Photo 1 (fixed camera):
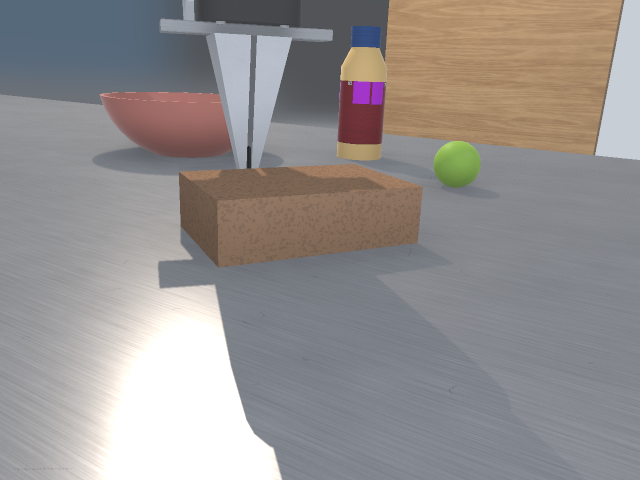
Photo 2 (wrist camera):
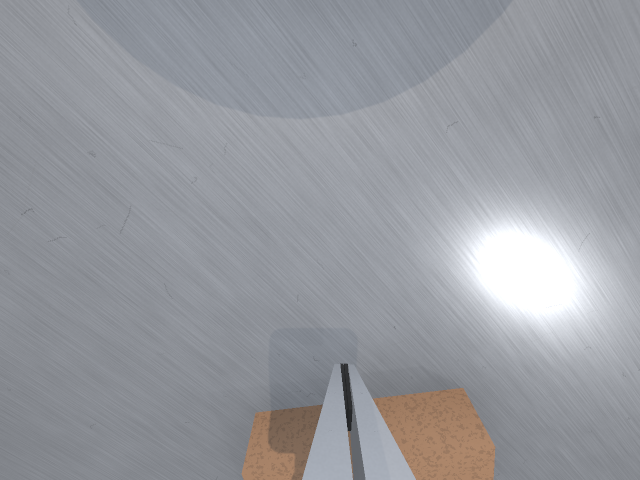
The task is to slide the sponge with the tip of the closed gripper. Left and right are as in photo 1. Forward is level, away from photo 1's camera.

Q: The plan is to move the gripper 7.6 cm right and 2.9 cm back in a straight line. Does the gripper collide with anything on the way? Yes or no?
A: Yes
